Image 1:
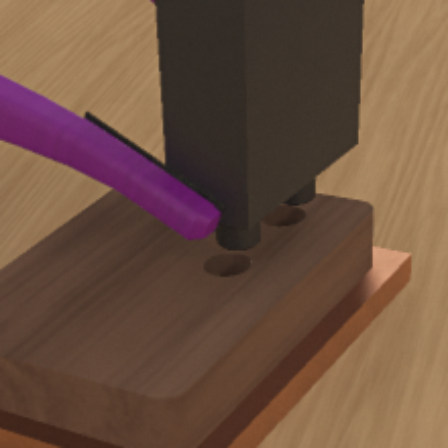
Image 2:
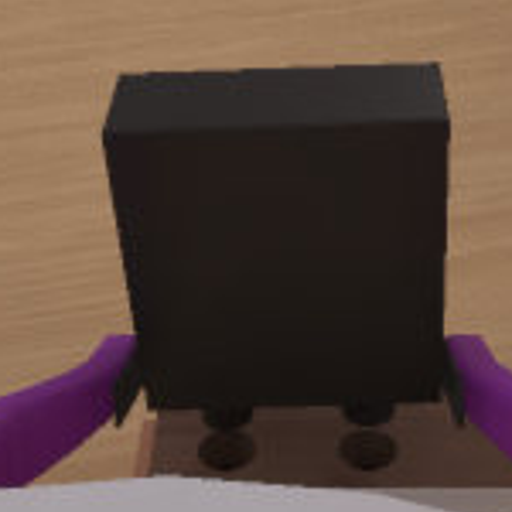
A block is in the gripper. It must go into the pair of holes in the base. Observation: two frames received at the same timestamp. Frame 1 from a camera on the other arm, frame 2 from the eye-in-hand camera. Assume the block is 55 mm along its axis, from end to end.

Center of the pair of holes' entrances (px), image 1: (256, 239)
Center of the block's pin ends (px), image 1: (267, 219)
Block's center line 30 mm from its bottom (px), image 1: (266, 64)
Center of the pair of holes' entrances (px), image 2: (297, 449)
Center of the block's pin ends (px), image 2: (298, 414)
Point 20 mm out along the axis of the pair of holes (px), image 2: (295, 352)
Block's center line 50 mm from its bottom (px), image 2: (279, 130)
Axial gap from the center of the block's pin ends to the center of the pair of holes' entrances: 5 mm
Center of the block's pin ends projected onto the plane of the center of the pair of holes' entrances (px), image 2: (298, 436)
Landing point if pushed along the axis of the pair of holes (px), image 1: (268, 242)

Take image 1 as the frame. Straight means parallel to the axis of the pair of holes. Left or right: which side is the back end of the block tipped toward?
Right

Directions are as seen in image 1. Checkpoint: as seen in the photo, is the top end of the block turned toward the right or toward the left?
right

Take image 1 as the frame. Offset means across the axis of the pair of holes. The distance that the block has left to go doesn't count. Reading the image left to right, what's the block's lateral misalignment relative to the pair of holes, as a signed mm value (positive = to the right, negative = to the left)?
+2 mm

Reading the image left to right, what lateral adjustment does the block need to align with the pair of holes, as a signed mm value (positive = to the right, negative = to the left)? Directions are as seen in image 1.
-2 mm

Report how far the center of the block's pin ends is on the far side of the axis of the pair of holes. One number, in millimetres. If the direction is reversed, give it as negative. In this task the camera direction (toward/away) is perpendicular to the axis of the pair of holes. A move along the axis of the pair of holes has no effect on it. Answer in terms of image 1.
-2
